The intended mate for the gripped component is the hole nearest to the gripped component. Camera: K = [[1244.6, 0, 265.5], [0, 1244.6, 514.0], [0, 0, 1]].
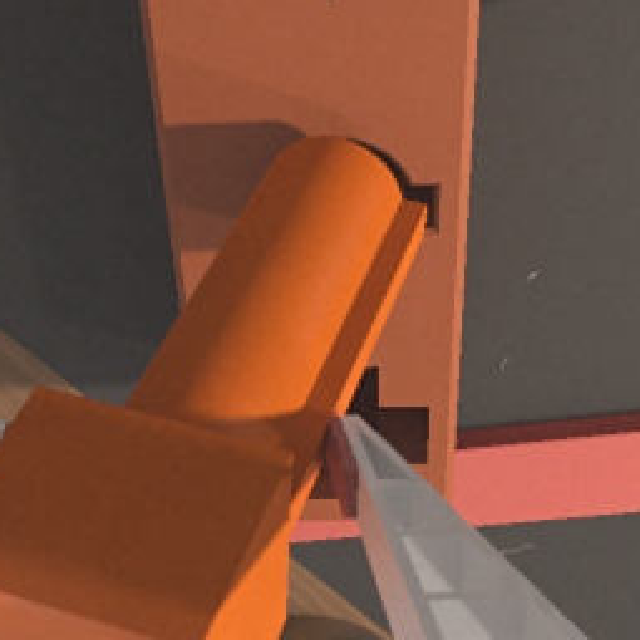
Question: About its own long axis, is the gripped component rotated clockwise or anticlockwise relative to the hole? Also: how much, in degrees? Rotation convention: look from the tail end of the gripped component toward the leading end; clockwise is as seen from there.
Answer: Clockwise, 5°
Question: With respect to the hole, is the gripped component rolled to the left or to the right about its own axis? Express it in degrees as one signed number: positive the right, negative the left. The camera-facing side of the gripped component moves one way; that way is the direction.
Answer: +5
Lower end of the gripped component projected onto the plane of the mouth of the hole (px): (336,185)
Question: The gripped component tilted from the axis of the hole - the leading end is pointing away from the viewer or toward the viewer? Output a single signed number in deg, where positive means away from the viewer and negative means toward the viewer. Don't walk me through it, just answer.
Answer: -5
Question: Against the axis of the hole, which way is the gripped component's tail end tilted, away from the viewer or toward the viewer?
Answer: Away
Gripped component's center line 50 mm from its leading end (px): (245,365)
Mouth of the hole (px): (335,211)
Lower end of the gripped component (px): (335,196)
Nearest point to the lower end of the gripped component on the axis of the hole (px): (335,223)
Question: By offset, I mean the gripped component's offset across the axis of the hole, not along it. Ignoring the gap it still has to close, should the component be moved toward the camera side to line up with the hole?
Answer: No
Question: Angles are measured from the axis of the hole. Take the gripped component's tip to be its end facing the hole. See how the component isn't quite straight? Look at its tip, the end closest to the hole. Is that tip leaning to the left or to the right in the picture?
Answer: Right
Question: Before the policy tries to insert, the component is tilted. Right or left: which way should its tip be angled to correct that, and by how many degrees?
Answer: Left, 16 degrees
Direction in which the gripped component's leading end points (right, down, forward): [0.33, -0.71, 0.62]
